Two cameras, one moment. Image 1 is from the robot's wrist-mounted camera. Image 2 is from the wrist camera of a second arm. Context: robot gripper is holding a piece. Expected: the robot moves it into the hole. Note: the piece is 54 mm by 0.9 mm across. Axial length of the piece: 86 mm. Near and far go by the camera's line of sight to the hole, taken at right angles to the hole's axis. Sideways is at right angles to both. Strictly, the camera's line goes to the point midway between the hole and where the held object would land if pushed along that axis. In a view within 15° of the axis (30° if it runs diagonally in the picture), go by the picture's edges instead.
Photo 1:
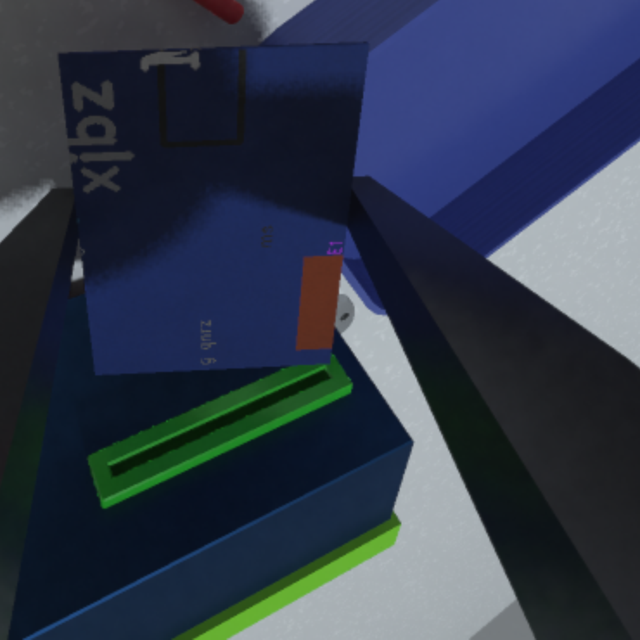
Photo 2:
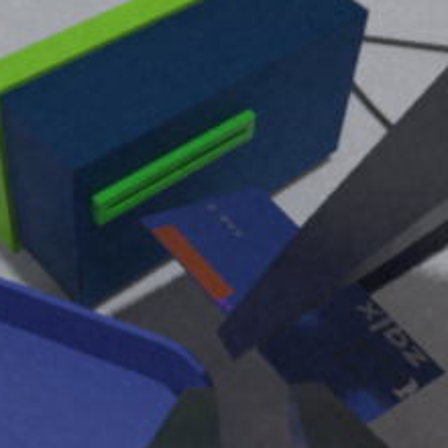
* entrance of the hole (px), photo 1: (225, 418)
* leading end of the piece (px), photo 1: (212, 368)
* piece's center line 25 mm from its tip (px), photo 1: (213, 292)
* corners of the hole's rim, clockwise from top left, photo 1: (109, 464), (324, 367), (330, 376), (113, 475)
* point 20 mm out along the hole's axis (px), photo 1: (227, 368)
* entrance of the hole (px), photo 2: (181, 168)
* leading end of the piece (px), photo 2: (202, 201)
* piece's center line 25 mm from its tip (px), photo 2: (253, 255)
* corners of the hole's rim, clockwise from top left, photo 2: (110, 206), (246, 128), (245, 133), (110, 211)
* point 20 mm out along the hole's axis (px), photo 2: (222, 205)
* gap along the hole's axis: 10.8 mm
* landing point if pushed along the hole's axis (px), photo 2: (180, 181)
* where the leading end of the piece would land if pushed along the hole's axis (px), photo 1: (212, 394)
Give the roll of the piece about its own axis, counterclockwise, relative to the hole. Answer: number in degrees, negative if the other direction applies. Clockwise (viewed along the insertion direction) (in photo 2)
-21.2
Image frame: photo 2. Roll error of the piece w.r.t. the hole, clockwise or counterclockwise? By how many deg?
21.2° clockwise
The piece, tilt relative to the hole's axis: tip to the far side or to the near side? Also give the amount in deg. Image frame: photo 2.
2.7° to the near side
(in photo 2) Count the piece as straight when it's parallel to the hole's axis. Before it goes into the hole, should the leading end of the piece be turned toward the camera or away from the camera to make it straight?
away
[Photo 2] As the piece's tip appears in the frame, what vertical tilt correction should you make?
Tip tilted down
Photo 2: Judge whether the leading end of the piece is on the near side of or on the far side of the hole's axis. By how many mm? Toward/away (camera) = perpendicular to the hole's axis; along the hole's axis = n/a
5.5 mm to the far side
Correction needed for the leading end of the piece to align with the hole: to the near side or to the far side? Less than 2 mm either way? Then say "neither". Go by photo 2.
near side
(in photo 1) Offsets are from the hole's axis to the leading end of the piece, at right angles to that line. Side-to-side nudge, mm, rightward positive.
3.2 mm
